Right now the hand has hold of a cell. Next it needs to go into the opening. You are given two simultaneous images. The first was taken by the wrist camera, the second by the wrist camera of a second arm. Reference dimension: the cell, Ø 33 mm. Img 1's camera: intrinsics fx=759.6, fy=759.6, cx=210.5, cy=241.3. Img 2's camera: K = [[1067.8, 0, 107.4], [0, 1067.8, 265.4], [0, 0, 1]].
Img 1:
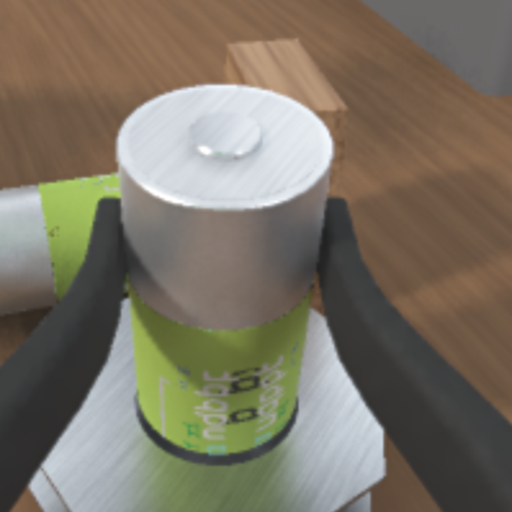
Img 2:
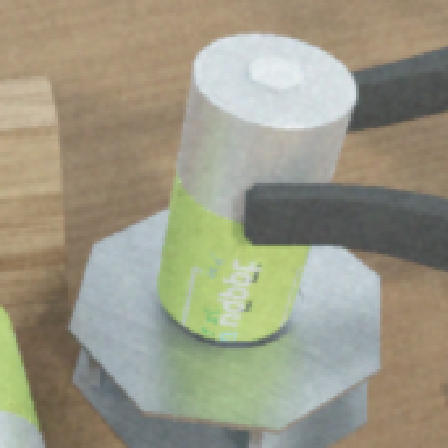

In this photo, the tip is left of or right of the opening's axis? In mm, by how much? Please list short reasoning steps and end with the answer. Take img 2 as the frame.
Tip at [224, 291], opening at [233, 296]
Gap along the axis ≈ 1.7 mm
Pushed straight in, it lands at [224, 296]
Its miss has a component of 8.6 px left
Scale that way ≈ 4.17 px/mm
Offset = 8.6 / 4.17 = 2.1 mm
So: left, 2.1 mm
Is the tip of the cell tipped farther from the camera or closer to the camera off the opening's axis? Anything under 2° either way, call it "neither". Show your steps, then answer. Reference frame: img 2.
Tip at [224, 291]
50 mm back along its center line: [264, 121]
If it were straight, that would be at [239, 121]
The difference has a component of 3.0 px farther from the camera
At about 2.86 px/mm, that's 3.0 / 2.86 = 1.0 mm
Its top leans asin(1.0 / 50) = 1° that way, so its tip points closer to the camera
So: neither
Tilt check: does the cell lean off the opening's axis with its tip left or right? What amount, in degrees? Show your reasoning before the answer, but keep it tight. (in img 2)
Tip at [224, 291]
50 mm back along its center line: [264, 121]
If it were straight, that would be at [239, 121]
The difference has a component of 25.2 px right
At about 4.85 px/mm, that's 25.2 / 4.85 = 5.2 mm
Its top leans asin(5.2 / 50) = 6° that way, so its tip points left
So: left, 6°
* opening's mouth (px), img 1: [216, 398]
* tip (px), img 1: [217, 385]
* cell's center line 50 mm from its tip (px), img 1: [223, 195]
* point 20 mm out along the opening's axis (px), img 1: [217, 325]
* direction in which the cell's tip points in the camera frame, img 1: [-0.01, 0.74, 0.67]
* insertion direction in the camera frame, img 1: [0.00, 0.81, 0.59]
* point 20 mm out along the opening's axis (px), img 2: [238, 235]
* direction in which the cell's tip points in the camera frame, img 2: [-0.09, 0.72, 0.69]
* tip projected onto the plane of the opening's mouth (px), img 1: [217, 390]
